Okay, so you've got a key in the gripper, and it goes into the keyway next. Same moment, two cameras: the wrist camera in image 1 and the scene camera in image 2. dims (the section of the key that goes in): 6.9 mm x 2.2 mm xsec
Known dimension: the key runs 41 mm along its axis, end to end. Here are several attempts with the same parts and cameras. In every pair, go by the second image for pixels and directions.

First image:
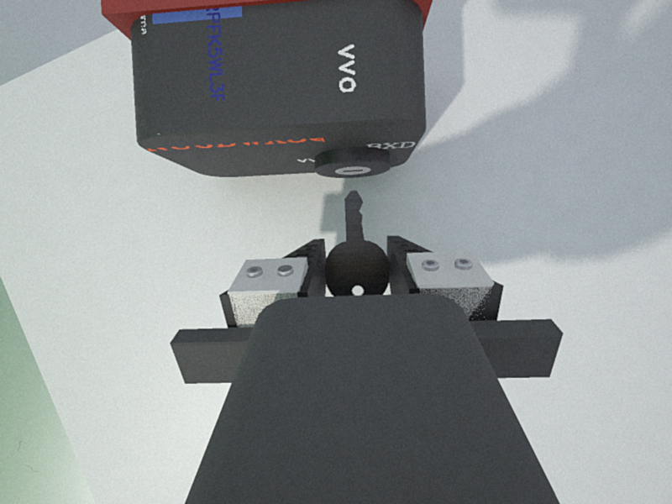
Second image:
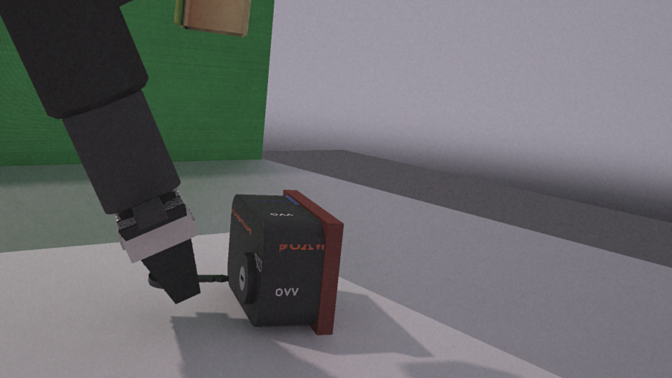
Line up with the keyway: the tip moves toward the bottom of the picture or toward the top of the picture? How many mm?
0.0 mm
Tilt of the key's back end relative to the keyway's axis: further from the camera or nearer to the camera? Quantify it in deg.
0 deg
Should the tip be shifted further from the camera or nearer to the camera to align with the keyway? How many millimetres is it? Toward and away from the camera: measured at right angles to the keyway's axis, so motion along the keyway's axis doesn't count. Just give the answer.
0.0 mm
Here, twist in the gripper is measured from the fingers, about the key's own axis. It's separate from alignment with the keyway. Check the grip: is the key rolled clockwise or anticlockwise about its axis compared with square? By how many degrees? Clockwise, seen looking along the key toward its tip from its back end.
0 deg
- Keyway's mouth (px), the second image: (242, 278)
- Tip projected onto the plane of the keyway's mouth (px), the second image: (242, 278)
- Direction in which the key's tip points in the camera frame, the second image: [0.94, 0.03, 0.34]

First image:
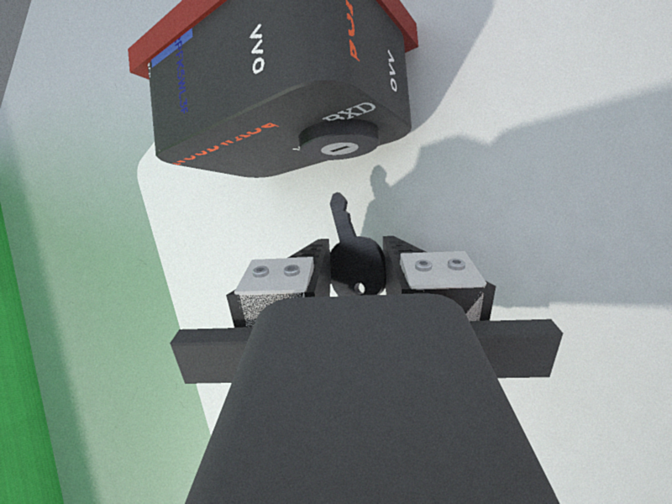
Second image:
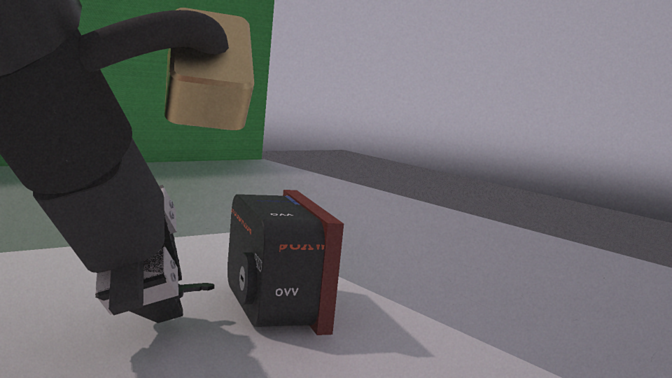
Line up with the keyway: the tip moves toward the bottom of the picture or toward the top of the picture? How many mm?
Up, 4.0 mm
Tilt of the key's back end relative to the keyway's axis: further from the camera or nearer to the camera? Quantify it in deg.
Nearer, 11 deg
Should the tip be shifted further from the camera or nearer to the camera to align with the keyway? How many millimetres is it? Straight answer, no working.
Nearer, 9.3 mm
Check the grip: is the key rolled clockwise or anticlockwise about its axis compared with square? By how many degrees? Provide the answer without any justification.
Anticlockwise, 32 deg
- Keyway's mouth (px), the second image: (242, 278)
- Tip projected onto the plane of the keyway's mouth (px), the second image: (238, 285)
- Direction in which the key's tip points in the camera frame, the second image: [0.86, 0.00, 0.52]

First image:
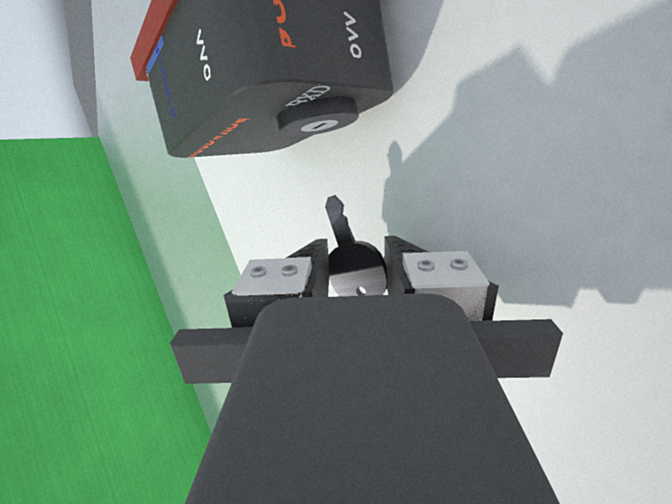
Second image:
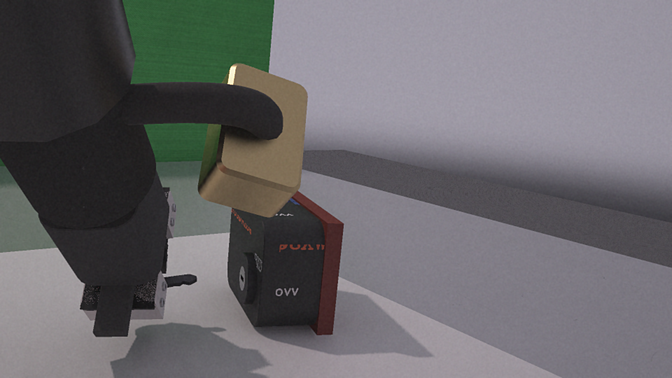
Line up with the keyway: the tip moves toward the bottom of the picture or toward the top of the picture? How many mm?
0.0 mm
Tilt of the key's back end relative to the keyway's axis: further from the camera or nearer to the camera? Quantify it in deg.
Nearer, 2 deg
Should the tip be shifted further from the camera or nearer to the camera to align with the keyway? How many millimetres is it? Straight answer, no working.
Nearer, 1.4 mm
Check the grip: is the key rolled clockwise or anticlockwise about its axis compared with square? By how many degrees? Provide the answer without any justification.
Anticlockwise, 27 deg
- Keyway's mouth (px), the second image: (242, 278)
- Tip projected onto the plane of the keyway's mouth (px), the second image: (241, 278)
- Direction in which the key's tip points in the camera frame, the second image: [0.92, -0.08, 0.39]

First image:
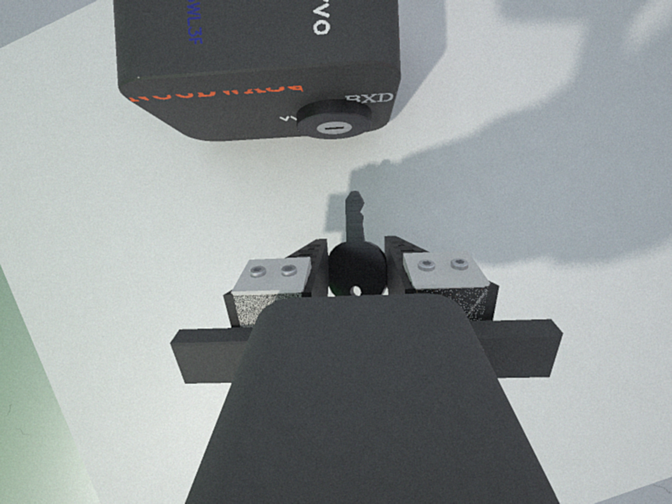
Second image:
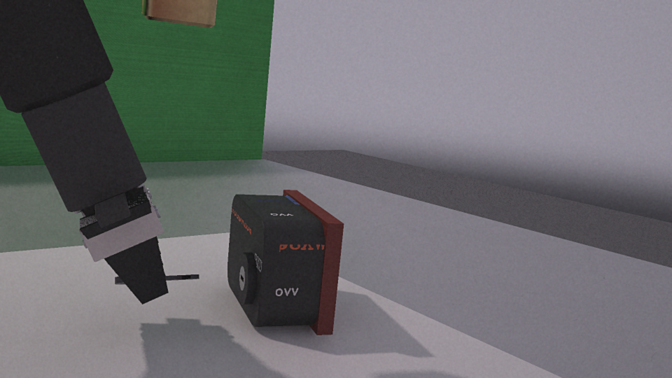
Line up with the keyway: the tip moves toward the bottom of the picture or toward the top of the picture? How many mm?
Down, 1.1 mm
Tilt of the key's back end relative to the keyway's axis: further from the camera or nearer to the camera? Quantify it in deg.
Further, 2 deg
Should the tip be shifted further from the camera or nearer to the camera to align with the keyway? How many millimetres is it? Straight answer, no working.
Further, 7.3 mm
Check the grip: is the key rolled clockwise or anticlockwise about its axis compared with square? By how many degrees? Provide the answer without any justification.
Anticlockwise, 21 deg
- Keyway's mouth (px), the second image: (242, 278)
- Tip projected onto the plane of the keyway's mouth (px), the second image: (245, 276)
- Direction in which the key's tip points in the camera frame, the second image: [0.95, -0.01, 0.31]

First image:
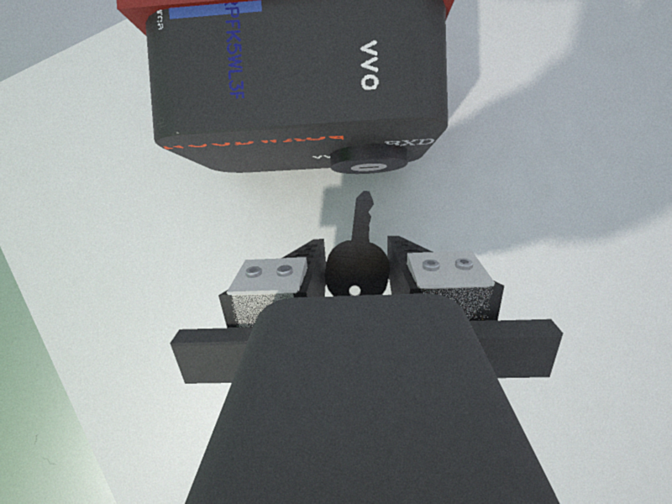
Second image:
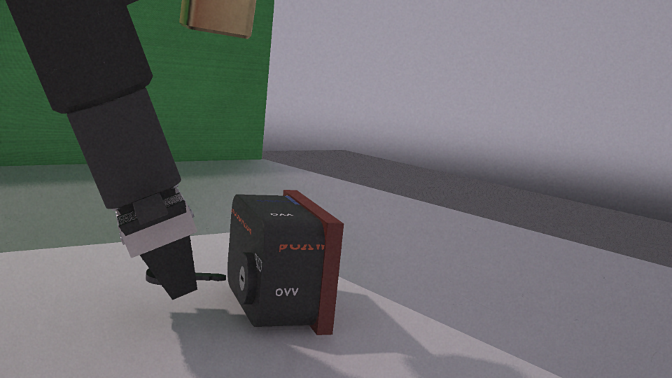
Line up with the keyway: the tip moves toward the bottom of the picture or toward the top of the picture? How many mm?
Down, 0.4 mm
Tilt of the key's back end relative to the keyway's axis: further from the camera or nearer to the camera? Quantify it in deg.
Further, 8 deg
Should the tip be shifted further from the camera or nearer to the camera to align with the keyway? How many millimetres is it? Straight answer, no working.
Nearer, 1.1 mm
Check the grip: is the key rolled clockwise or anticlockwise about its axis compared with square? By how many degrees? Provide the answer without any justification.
0 deg
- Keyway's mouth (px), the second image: (242, 278)
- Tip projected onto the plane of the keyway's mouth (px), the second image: (241, 277)
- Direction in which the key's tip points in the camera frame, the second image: [0.98, 0.06, 0.19]

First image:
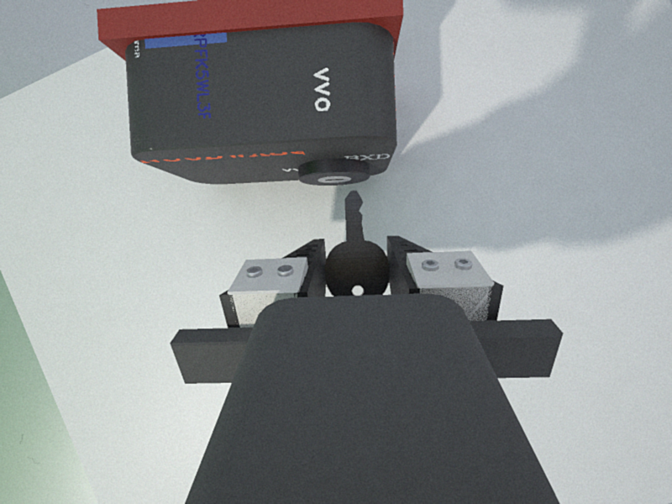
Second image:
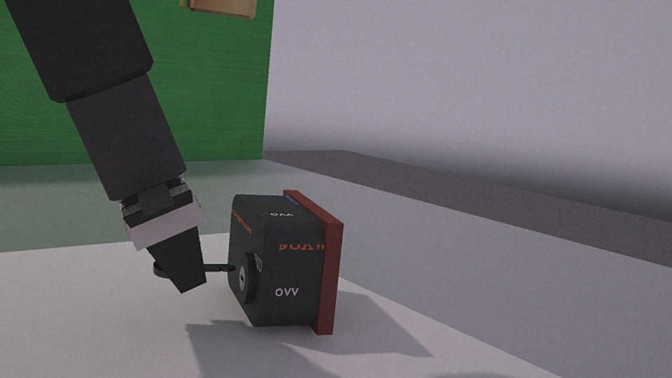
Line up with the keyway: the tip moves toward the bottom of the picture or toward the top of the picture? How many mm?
Down, 5.4 mm
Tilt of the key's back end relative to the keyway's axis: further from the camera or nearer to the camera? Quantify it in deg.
0 deg
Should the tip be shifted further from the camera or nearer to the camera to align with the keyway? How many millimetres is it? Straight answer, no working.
Further, 9.4 mm
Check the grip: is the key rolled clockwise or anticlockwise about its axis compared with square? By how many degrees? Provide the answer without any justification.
Clockwise, 1 deg
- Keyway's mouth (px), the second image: (242, 278)
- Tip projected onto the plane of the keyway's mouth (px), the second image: (246, 268)
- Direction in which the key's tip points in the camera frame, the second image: [0.94, 0.03, 0.34]
